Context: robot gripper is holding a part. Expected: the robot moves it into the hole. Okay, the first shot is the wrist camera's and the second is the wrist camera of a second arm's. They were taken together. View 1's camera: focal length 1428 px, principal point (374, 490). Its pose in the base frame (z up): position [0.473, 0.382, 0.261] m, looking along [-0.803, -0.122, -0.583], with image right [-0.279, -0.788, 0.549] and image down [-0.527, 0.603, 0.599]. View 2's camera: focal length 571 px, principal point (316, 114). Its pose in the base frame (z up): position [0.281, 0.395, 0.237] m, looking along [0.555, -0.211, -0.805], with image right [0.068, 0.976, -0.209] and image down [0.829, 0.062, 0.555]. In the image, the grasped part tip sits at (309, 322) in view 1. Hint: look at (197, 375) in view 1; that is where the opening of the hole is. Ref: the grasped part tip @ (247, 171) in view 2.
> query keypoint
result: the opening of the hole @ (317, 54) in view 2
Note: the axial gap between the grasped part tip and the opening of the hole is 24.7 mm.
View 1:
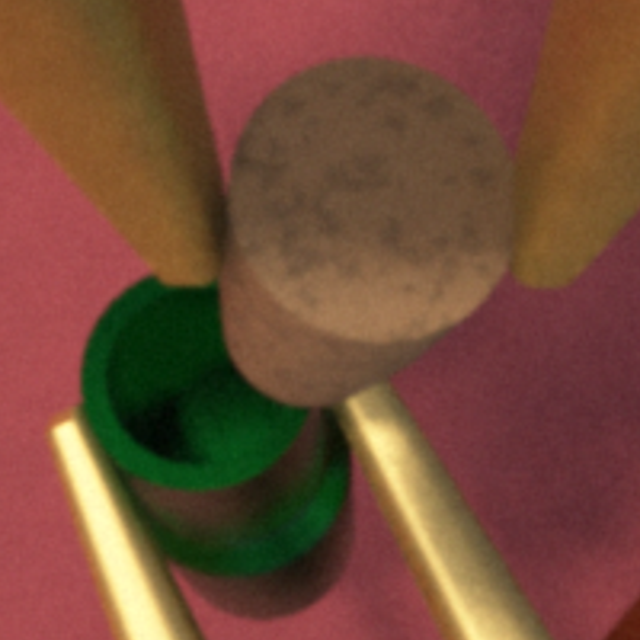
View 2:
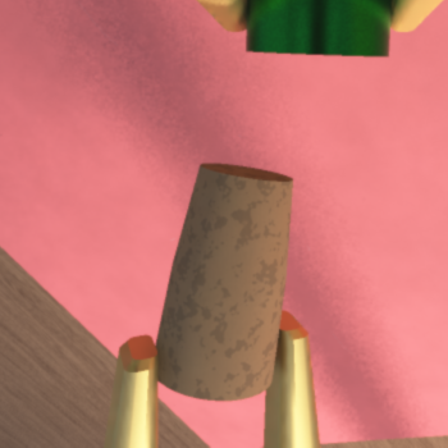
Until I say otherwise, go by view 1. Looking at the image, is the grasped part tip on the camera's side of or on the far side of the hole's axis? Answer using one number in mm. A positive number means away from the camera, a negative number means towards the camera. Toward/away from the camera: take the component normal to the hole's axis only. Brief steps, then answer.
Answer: View 1: leading end at (309, 322), hole at (197, 375)
View 2: leading end at (247, 171), hole at (317, 54)
Let g be the gap along the axis, d the offset away from view 1's camera, and s the offset to the right in view 1
s ≈ 14.7 mm
In view 1 it looks 0.7 mm out along the axis: 0.29 g + 0.95 d - 0.13 s = 0.7
In view 2 it looks 24.8 mm out along the axis: 1.0 g - 0.01 d = 24.8
Solving: g = 24.8 mm, d = -4.8 mm
Final answer: -4.8

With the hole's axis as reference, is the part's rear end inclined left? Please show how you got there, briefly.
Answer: Leading end at (309, 322)
30 mm back along its center line: (354, 239)
If it were straight, that would be at (297, 222)
The difference has a component of 49.8 px right
At about 10.83 px/mm, that's 49.8 / 10.83 = 4.6 mm
Its rear end leans asin(4.6 / 30) = 9° that way, so its leading end points left
Final answer: No

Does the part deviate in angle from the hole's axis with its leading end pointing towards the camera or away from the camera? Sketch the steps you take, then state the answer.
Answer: Leading end at (309, 322)
30 mm back along its center line: (354, 239)
If it were straight, that would be at (297, 222)
The difference has a component of 28.9 px towards the camera
At about 10.32 px/mm, that's 28.9 / 10.32 = 2.8 mm
Its rear end leans asin(2.8 / 30) = 5° that way, so its leading end points away from the camera
Final answer: Away

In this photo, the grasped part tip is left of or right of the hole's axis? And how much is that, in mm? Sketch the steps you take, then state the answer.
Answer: Leading end at (309, 322), hole at (197, 375)
Gap along the axis ≈ 24.7 mm
Pushed straight in, it lands at (317, 380)
Its miss has a component of 113.6 px right
Scale that way ≈ 7.72 px/mm
Offset = 113.6 / 7.72 = 14.7 mm
Final answer: Right, 14.7 mm
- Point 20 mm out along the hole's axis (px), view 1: (178, 329)
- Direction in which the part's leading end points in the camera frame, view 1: [-0.18, 0.14, 0.97]
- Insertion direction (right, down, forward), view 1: [-0.01, 0.19, 0.98]
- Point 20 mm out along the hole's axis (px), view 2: (314, 145)
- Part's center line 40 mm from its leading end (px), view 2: (214, 362)
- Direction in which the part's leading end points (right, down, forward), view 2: [0.17, -0.99, 0.00]
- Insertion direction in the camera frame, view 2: [0.04, -0.99, -0.12]
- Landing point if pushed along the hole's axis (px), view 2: (250, 52)

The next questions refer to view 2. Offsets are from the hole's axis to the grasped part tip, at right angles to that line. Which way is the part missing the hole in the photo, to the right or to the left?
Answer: It's missing it to the left.
